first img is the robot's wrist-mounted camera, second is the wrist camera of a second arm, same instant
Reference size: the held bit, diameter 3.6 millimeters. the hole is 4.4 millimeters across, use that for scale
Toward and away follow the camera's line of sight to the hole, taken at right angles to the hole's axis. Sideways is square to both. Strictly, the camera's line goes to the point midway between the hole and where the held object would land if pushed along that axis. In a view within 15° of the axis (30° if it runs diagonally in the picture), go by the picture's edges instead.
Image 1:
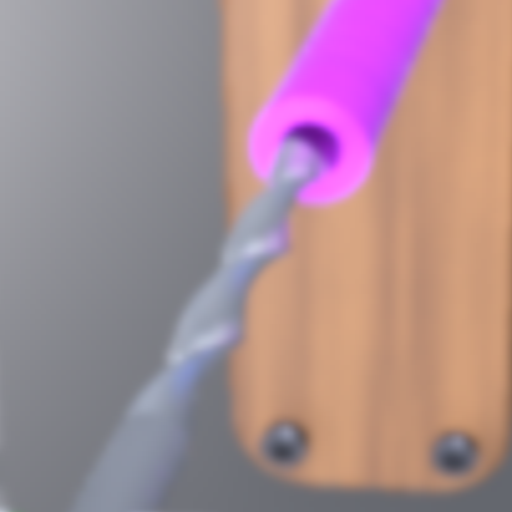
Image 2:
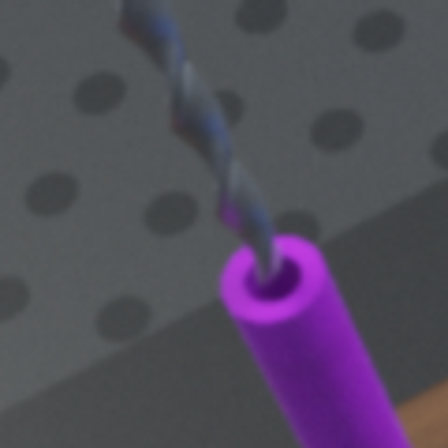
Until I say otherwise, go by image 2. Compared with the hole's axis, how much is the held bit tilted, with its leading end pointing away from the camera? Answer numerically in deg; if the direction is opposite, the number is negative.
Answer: 0
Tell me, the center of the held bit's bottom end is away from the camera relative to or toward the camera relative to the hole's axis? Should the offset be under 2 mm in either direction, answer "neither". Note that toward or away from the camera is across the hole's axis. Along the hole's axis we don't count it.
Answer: neither
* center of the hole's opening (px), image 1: (310, 150)
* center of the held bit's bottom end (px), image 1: (304, 157)
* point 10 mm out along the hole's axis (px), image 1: (268, 229)
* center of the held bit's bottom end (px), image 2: (268, 264)
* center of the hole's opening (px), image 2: (272, 278)
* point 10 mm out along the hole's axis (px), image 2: (226, 186)
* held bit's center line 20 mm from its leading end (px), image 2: (170, 67)
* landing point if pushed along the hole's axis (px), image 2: (275, 277)
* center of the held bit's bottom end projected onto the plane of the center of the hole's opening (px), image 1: (310, 147)
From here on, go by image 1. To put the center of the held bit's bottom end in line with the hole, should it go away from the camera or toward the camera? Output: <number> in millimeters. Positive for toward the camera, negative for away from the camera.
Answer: 0
